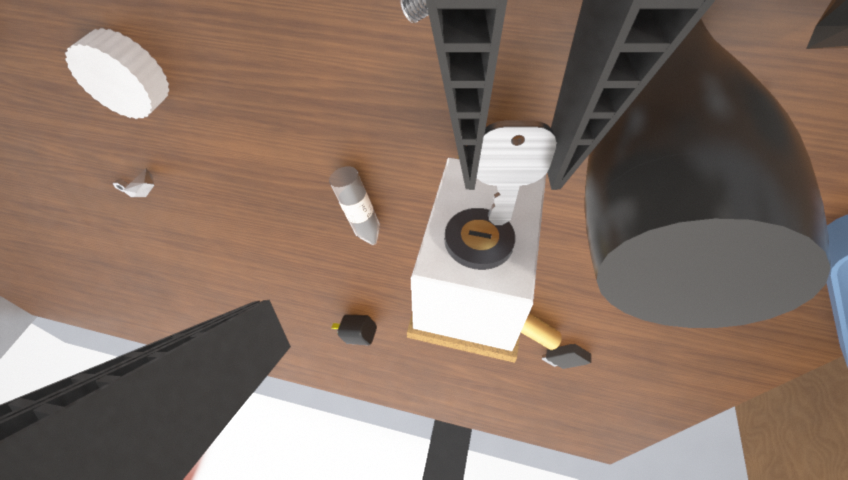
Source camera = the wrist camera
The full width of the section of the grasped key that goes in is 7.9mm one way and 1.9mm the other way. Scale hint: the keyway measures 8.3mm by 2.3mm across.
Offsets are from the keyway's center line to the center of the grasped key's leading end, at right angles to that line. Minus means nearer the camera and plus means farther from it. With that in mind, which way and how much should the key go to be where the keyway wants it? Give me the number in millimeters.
-1.7 mm
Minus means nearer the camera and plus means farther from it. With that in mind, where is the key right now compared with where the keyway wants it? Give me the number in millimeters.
+1.7 mm
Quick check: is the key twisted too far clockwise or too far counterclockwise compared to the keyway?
counterclockwise
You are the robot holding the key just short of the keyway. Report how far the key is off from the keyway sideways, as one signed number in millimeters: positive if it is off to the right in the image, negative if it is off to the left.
+5.4 mm
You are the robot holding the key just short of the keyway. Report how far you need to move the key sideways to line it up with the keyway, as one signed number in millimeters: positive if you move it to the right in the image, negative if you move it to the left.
-5.4 mm
